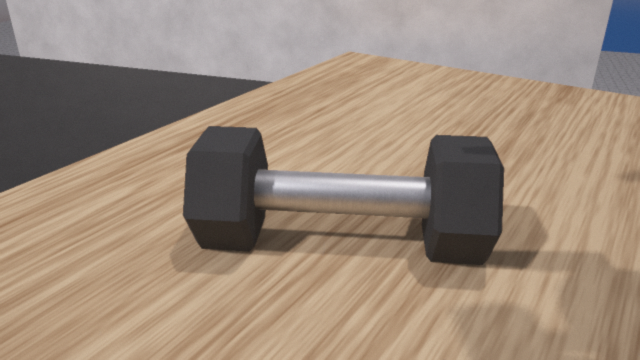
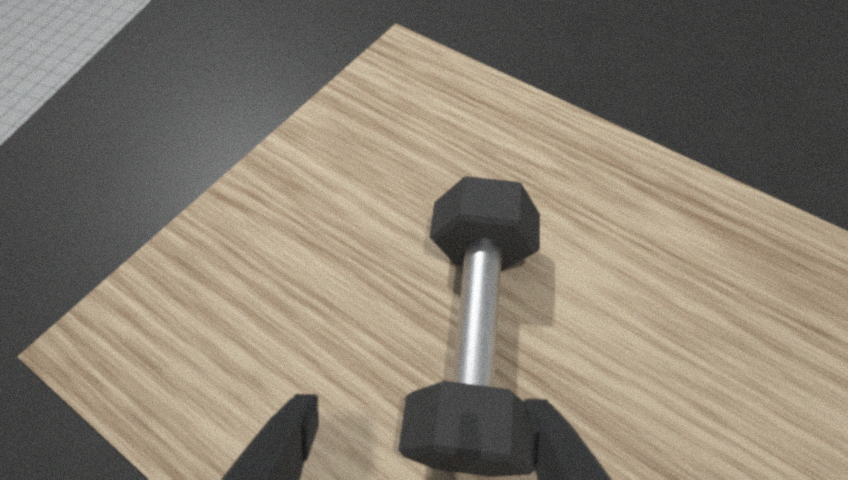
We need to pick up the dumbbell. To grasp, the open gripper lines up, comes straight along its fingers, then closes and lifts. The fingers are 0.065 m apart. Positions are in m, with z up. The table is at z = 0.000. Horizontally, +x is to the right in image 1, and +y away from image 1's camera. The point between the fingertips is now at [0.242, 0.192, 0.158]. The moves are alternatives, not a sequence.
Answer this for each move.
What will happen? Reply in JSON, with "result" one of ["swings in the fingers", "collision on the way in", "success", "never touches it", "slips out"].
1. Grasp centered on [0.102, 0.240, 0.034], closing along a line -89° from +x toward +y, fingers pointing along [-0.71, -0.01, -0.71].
{"result": "collision on the way in"}
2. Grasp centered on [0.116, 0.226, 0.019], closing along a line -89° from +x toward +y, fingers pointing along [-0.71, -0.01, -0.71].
{"result": "swings in the fingers"}
